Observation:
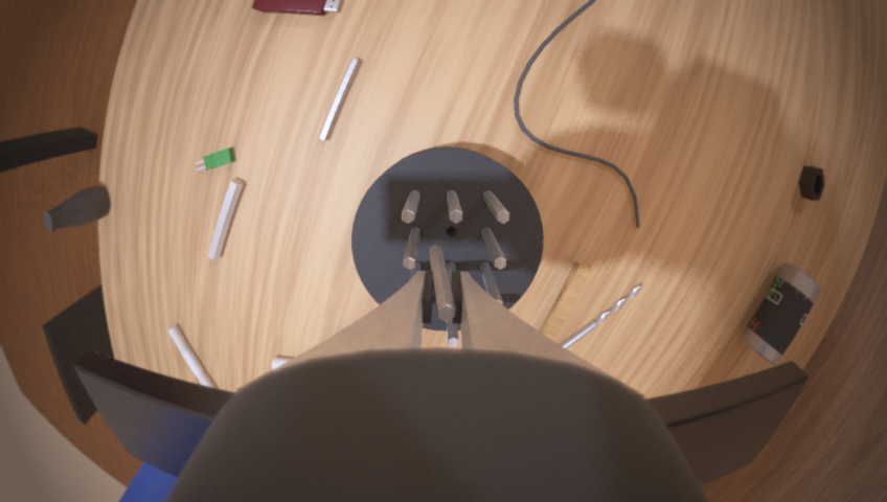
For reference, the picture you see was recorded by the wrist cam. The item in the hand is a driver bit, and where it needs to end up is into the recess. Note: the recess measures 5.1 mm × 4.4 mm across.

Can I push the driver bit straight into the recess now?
Not yet. Swing the driver bit's tail end 4° left, pivoting on its tip. Shift the driver bit 6.5 mm right and 4.0 mm to the far side. Then slide it straight in.
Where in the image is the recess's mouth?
x=451, y=232
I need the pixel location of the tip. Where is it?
x=435, y=250
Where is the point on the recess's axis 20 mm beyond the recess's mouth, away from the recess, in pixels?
x=453, y=247
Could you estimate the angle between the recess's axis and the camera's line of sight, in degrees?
17°
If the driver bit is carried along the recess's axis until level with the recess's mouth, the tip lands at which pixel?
x=435, y=224
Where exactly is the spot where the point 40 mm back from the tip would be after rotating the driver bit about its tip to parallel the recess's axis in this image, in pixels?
x=434, y=309
